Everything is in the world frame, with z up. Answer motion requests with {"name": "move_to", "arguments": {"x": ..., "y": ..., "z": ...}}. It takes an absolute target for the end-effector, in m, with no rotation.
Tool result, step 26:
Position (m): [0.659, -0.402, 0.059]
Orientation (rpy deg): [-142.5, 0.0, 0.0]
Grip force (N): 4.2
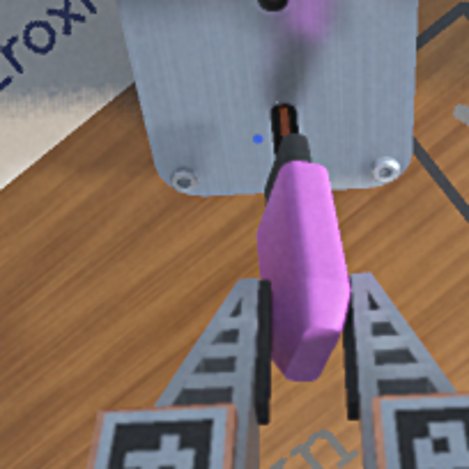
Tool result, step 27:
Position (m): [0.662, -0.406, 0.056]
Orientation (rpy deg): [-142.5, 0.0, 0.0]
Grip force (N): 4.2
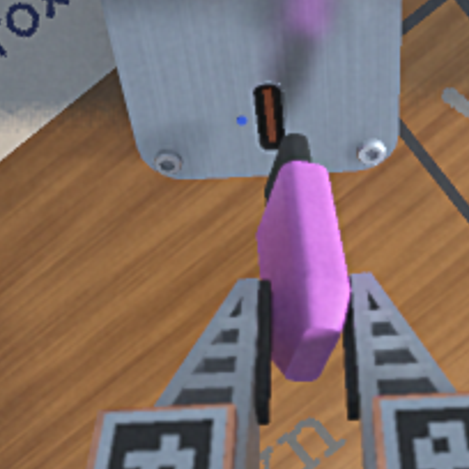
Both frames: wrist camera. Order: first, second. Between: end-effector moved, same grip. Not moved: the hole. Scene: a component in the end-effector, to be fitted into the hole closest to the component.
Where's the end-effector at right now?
[0.662, -0.406, 0.056]

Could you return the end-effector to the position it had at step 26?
{"name": "move_to", "arguments": {"x": 0.659, "y": -0.402, "z": 0.059}}
